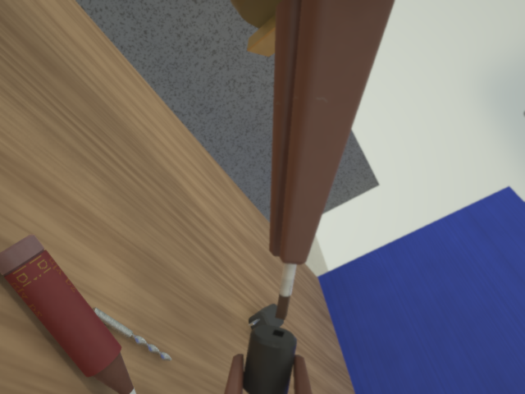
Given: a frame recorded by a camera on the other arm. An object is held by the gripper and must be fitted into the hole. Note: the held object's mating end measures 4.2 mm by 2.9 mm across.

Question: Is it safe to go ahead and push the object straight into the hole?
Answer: Yes. It's lined up and straight, so slide it straight in.

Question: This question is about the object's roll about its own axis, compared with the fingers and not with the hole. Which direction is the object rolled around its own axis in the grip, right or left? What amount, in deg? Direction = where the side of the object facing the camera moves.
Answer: Hard to tell from this view: probably between 45° left and 12° left. I'd look again from closer, or from another side.

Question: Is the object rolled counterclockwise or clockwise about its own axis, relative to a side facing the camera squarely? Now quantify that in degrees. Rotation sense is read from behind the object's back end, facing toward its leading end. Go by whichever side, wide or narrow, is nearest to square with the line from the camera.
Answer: Unclear from this view: somewhere between 33° clockwise and 1° clockwise. A closer look or another angle would help.
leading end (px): [281, 316]
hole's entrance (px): [278, 333]
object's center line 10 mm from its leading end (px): [286, 283]
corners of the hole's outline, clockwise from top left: [274, 329], [284, 331], [282, 337], [271, 334]
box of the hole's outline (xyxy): [271, 329, 284, 337]
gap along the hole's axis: 5.0 mm
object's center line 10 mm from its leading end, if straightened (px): [286, 283]
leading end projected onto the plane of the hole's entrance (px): [278, 333]
